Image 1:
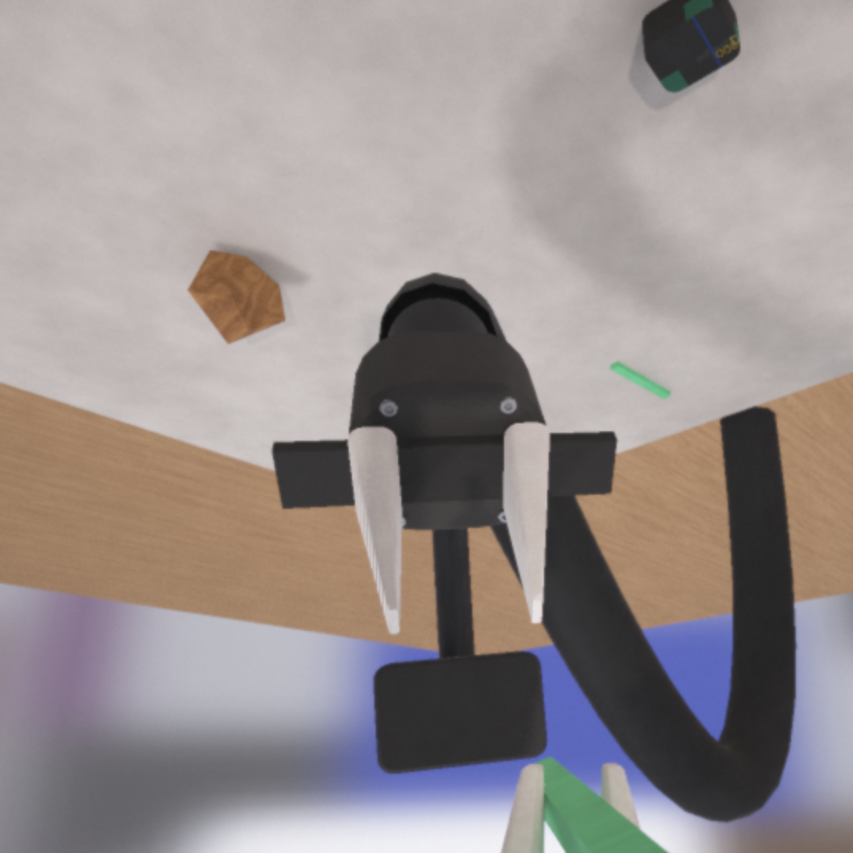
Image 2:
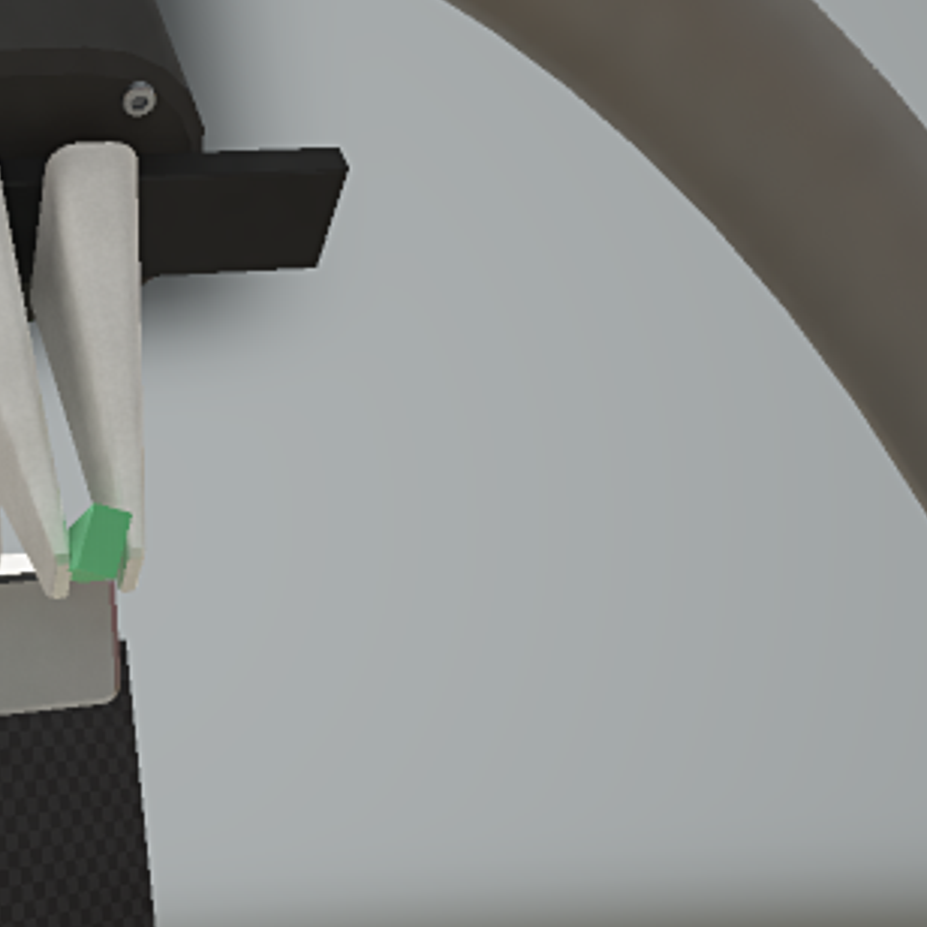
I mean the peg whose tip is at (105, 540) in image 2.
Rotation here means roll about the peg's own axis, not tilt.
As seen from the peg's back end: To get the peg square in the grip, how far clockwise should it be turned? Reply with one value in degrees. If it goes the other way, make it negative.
20
